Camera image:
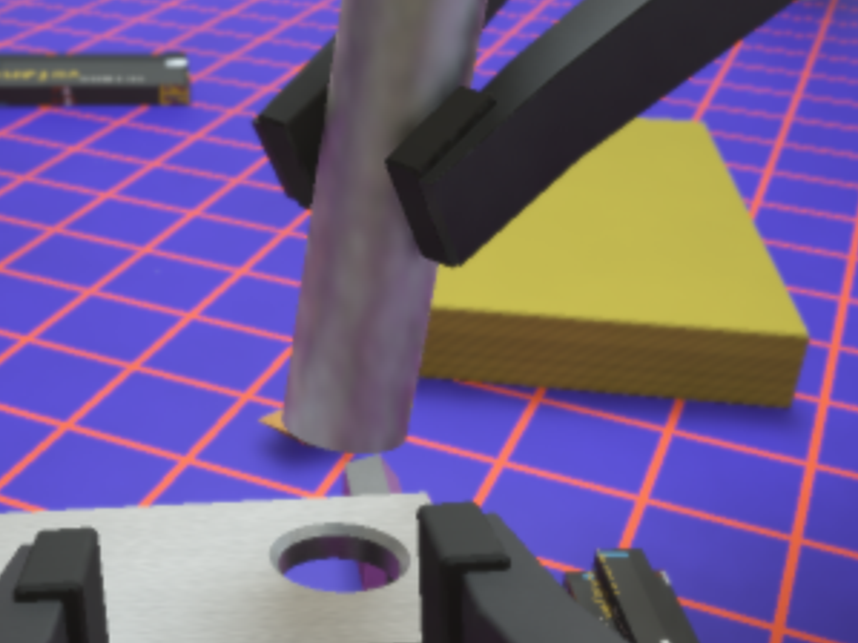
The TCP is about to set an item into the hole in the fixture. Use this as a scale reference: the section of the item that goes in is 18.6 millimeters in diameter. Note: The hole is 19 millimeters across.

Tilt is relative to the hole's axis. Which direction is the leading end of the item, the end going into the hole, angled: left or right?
left
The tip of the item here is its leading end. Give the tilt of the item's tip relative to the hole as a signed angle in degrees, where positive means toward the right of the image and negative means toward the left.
-6.5°
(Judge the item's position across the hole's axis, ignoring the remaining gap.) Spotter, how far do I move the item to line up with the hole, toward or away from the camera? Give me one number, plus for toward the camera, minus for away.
-2.1 mm
